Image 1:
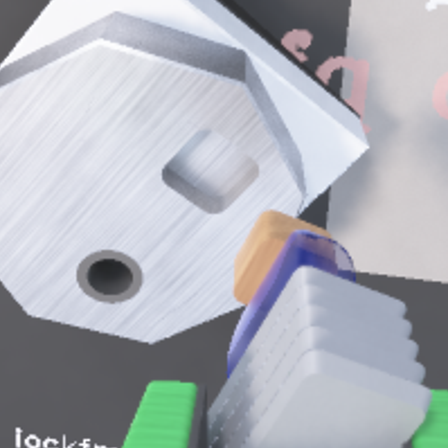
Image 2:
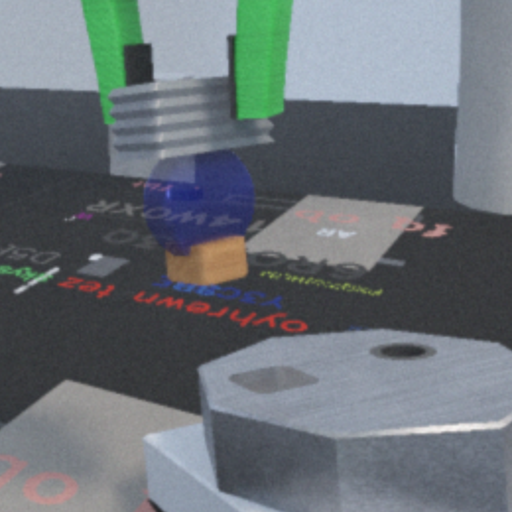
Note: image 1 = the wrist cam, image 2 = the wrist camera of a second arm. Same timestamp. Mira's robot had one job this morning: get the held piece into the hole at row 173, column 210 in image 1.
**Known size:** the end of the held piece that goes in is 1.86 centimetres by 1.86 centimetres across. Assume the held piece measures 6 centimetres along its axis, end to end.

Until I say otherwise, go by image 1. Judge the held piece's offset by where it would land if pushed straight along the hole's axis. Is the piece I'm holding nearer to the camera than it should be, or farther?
It's farther than it should be.

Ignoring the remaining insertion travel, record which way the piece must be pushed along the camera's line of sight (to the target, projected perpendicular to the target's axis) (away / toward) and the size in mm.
Toward, 3 mm

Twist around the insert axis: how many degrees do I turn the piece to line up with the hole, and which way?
15.3°, clockwise

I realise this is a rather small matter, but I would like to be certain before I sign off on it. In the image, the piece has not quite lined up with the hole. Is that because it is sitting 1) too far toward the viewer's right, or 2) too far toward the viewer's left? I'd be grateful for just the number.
1

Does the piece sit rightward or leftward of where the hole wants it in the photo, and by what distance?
Rightward, 18 mm

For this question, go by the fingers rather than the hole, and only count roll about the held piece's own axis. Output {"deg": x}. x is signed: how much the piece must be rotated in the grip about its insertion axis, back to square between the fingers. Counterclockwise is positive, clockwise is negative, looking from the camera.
{"deg": 25.5}
